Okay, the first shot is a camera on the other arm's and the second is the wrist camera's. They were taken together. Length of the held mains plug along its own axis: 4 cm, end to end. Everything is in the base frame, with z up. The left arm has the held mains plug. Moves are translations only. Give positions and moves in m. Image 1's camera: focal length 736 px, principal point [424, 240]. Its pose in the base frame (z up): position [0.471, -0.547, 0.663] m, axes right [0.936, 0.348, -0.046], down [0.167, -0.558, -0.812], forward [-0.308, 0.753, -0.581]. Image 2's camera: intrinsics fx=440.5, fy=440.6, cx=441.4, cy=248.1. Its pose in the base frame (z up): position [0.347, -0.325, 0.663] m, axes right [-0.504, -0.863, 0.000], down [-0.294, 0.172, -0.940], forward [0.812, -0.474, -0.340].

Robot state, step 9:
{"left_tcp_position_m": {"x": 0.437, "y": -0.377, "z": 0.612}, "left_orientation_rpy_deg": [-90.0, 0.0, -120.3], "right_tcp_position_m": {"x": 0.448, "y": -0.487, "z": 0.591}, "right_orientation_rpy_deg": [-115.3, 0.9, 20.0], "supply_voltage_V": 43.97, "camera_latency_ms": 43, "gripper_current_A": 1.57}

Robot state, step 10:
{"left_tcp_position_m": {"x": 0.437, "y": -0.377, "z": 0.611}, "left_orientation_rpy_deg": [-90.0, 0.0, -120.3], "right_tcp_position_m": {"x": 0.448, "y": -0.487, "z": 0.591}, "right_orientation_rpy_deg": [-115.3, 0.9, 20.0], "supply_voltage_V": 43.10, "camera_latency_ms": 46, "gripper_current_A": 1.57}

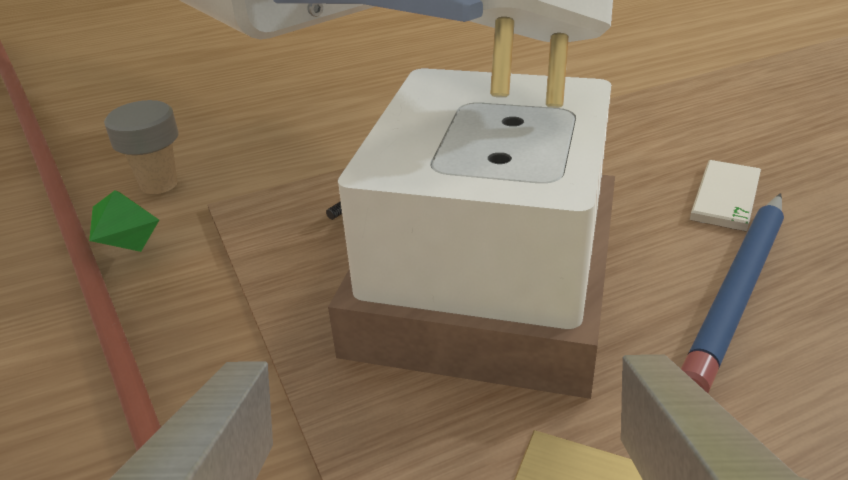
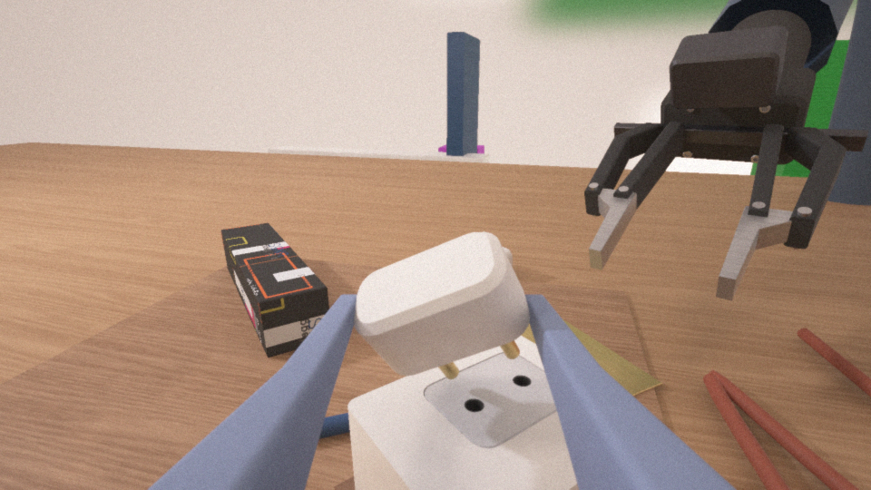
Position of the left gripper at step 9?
{"x": 0.437, "y": -0.377, "z": 0.612}
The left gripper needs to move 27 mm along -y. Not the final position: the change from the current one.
{"x": 0.000, "y": -0.027, "z": 0.000}
